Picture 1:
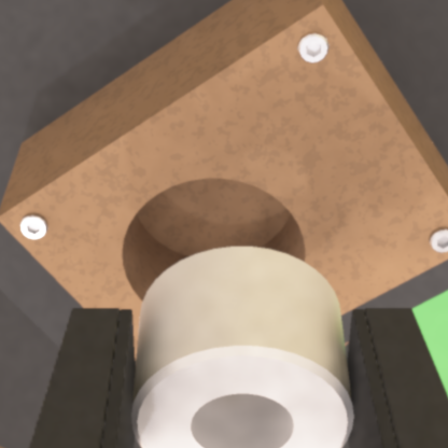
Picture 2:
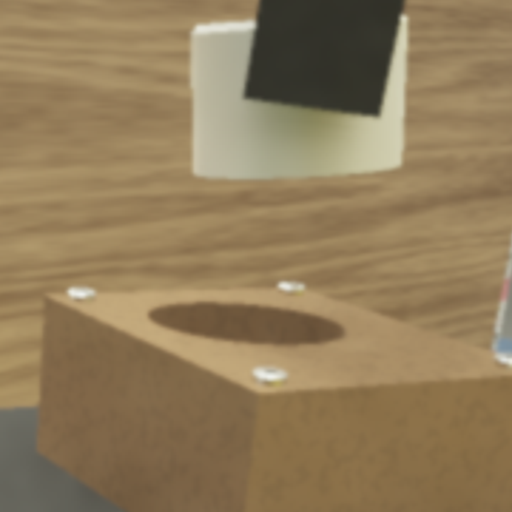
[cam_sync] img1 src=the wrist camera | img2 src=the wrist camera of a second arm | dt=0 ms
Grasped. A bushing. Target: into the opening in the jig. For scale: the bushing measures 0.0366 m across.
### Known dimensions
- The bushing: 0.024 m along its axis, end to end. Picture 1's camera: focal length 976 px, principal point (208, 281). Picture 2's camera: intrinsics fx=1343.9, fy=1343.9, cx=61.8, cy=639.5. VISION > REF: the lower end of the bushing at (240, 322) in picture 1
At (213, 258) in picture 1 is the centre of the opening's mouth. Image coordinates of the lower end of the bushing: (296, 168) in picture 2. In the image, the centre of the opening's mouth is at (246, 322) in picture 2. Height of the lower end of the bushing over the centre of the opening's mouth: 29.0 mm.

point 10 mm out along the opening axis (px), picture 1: (213, 286)
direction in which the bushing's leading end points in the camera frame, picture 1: [0.01, -0.68, 0.74]
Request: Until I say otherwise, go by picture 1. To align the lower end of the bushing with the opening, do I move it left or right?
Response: left
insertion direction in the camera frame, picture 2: [-0.06, 0.91, 0.42]
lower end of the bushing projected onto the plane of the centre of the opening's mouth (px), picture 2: (275, 329)
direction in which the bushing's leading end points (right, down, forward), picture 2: [0.06, 0.92, 0.40]
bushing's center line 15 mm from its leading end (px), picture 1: (241, 384)
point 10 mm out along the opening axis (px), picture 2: (252, 269)
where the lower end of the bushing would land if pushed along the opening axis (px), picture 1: (237, 235)
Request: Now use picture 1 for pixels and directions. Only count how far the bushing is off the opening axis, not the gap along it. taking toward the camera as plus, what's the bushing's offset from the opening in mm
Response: +6 mm
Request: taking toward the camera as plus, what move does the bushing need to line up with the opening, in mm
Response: -6 mm
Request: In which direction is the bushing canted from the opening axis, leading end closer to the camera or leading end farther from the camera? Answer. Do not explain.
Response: closer
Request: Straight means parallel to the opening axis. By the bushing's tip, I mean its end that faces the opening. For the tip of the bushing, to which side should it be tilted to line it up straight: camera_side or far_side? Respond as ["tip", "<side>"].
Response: ["tip", "far_side"]
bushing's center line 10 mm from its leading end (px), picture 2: (297, 108)
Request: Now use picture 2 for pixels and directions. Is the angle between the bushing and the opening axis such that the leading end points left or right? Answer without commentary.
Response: right
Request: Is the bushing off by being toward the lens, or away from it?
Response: Toward the lens, 5 mm.
